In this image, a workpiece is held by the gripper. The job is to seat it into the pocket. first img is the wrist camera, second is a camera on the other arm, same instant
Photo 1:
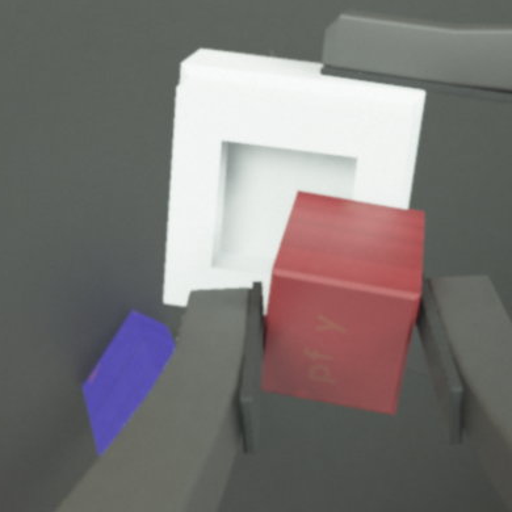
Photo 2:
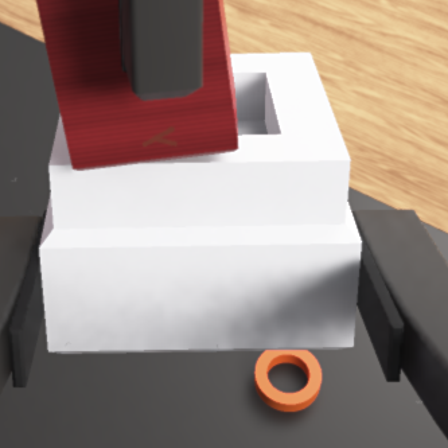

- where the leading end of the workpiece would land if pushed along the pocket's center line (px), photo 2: [159, 140]
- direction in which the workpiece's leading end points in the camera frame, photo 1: [0.13, -0.45, 0.89]
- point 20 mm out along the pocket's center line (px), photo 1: [262, 265]
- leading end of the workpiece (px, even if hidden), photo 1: [351, 254]
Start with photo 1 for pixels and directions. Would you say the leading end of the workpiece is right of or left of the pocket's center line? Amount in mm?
right, 10.4 mm
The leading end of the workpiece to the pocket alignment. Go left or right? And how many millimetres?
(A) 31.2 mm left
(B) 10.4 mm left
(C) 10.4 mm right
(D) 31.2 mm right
B
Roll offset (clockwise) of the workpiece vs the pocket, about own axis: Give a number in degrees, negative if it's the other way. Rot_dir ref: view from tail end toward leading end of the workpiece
2
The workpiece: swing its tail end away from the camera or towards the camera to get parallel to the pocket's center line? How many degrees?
towards, 8°
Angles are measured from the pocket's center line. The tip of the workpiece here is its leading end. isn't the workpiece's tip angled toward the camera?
yes
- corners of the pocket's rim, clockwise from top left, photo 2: [118, 74], [266, 71], [282, 134], [112, 138]
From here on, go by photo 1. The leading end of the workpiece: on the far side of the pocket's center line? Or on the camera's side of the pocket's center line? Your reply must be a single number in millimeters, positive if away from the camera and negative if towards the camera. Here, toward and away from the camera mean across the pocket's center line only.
2.7
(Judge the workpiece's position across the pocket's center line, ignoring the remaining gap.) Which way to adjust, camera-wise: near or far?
Near.
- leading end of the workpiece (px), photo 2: [159, 129]
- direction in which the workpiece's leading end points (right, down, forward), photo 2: [0.16, 0.89, 0.42]
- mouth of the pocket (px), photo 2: [194, 102]
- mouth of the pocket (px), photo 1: [282, 213]
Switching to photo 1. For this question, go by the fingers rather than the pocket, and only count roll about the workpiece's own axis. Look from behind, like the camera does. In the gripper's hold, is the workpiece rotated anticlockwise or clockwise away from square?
It's rotated clockwise by 10 degrees.
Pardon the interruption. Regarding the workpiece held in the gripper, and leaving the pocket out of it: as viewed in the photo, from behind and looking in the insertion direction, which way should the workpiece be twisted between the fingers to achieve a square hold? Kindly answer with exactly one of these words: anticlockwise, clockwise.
anticlockwise
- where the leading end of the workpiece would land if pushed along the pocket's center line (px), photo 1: [351, 251]
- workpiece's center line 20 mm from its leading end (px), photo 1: [336, 333]
